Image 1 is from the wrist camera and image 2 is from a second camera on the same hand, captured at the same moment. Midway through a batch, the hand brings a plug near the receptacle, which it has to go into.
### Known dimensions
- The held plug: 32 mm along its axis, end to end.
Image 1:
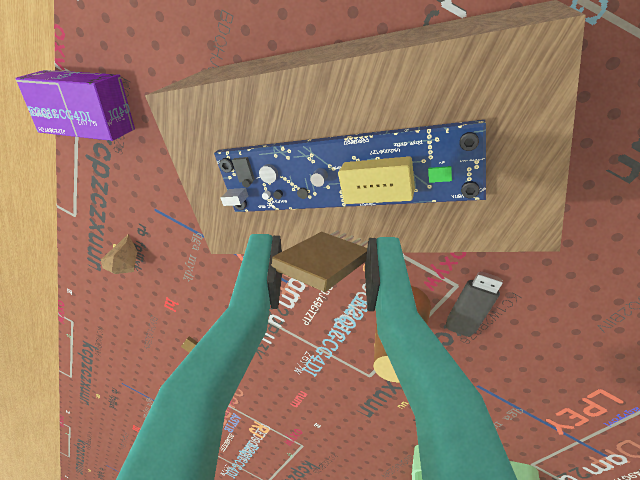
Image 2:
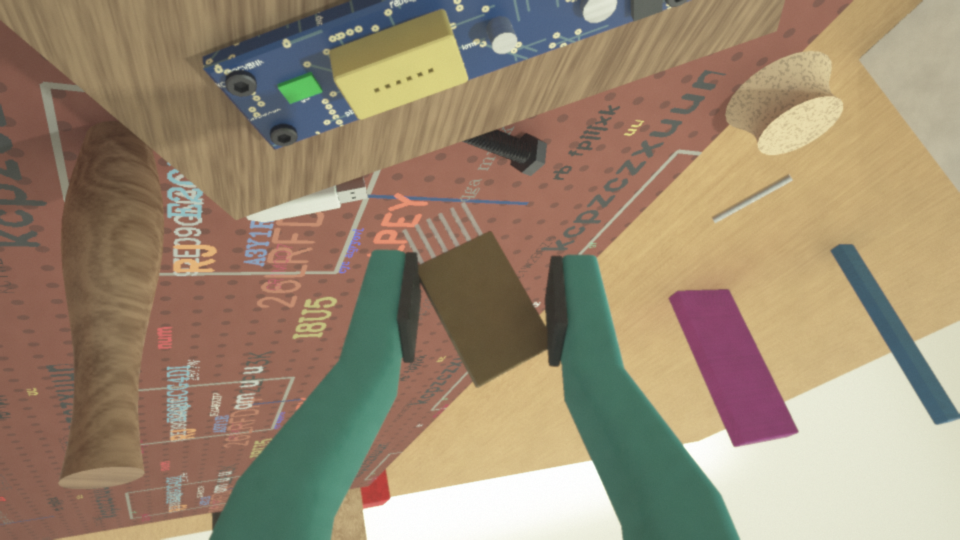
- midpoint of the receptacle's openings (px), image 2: [403, 80]
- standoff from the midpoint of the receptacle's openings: 36 mm

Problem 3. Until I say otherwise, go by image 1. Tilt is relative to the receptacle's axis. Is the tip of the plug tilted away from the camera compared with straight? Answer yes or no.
yes

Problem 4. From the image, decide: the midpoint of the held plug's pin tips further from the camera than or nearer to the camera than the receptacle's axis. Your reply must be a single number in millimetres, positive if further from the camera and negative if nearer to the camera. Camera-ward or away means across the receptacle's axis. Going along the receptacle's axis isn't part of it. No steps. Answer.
0

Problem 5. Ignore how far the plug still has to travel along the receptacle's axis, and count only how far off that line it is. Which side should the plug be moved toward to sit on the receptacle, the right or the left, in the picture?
left

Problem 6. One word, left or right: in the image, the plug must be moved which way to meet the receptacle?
left
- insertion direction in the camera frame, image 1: [0.29, -0.55, 0.79]
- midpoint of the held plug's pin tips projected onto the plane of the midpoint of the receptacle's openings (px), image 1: [376, 185]
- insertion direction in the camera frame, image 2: [-0.24, -0.85, 0.47]

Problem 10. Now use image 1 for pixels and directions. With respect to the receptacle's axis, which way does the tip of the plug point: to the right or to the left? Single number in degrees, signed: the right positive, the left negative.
+18

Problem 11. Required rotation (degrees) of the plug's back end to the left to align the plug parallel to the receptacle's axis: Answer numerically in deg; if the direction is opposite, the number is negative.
-18
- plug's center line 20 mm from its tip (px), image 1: [323, 258]

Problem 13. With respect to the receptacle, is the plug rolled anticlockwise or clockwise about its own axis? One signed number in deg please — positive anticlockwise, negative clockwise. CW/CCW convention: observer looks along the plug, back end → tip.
-15

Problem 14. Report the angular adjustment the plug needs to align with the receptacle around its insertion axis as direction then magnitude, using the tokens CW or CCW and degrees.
CCW 15
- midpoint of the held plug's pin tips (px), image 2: [433, 216]
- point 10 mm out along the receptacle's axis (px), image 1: [369, 198]
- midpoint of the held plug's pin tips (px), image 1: [356, 237]
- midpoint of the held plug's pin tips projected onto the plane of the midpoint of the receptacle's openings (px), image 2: [400, 82]
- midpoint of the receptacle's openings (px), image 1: [374, 186]

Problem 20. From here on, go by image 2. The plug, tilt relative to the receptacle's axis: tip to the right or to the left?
left

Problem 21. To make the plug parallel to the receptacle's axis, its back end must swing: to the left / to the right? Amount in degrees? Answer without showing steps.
14 degrees left

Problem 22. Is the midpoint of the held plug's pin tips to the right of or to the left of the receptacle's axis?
left

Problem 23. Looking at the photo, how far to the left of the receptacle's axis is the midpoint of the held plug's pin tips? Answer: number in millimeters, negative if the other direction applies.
+1
